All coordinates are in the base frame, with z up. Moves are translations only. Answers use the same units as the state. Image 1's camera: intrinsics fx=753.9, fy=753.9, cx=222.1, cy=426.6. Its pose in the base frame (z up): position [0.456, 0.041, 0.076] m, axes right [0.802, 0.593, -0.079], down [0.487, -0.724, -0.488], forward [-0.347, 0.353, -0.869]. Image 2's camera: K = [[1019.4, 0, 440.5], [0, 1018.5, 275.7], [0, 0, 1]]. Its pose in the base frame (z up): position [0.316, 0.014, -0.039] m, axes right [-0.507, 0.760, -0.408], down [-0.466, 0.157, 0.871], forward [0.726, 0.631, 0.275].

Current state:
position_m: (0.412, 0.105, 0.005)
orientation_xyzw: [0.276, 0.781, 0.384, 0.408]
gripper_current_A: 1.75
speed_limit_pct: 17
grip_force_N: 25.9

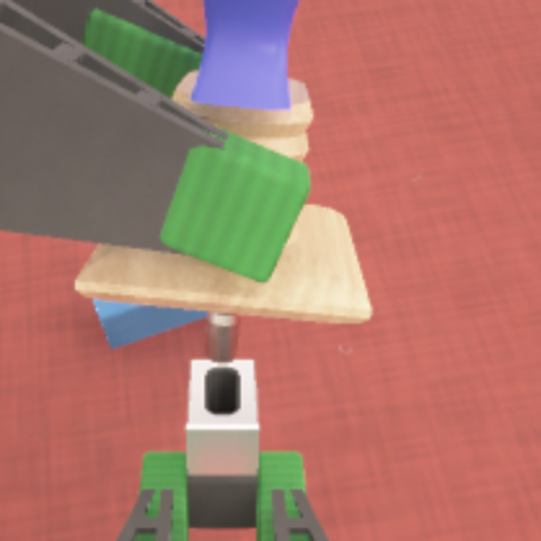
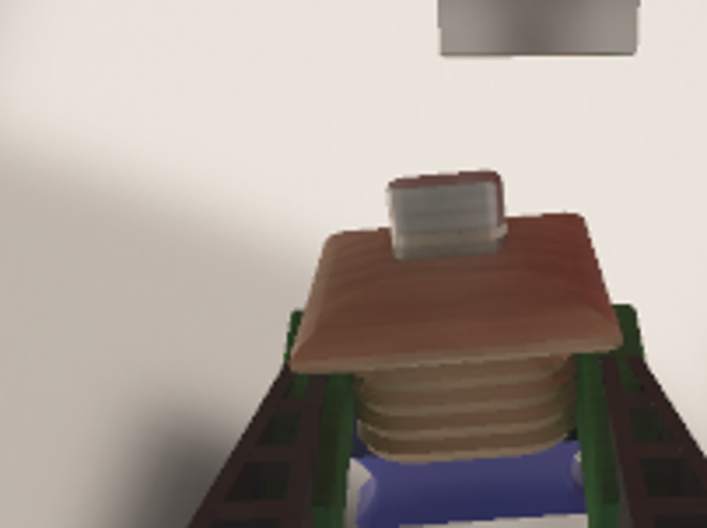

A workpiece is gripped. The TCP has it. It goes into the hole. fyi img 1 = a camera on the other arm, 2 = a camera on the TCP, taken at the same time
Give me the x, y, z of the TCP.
(0.412, 0.105, 0.005)
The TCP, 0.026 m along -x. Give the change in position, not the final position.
(-0.026, 0.000, 0.000)
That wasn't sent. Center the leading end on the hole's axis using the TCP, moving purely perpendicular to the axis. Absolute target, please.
(0.406, 0.113, 0.000)
